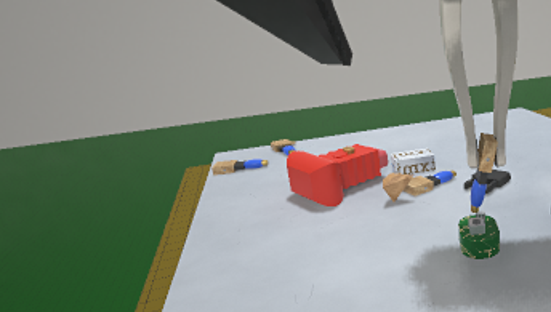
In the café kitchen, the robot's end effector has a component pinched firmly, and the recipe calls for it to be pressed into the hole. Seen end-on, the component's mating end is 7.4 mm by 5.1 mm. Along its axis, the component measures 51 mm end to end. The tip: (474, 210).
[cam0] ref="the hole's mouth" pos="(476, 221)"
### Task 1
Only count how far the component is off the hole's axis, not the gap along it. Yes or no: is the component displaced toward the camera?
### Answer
No
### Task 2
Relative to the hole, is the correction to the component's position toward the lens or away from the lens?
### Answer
Toward the lens
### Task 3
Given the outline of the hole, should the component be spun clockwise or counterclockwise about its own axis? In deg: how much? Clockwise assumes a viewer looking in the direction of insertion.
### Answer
Can't tell exactly from this view: probably between 55 deg clockwise and 12 deg counterclockwise. I'd look again from closer, or from another side.
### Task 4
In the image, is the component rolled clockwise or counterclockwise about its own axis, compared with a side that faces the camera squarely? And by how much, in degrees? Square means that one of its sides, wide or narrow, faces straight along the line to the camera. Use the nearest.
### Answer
Unclear from this view: probably between 27 deg clockwise and 40 deg counterclockwise. I'd look again from closer, or from another side.
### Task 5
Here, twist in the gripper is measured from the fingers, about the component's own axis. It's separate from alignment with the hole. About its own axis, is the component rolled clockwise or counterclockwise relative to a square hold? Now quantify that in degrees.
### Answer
Can't tell exactly from this view: somewhere between 23 deg clockwise and 45 deg counterclockwise. A closer look or another angle would help.
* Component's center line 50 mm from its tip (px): (488, 139)
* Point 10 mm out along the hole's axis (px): (475, 207)
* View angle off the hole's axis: 63 deg
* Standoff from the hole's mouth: 2 mm
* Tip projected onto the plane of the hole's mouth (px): (474, 213)
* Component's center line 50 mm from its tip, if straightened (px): (471, 139)
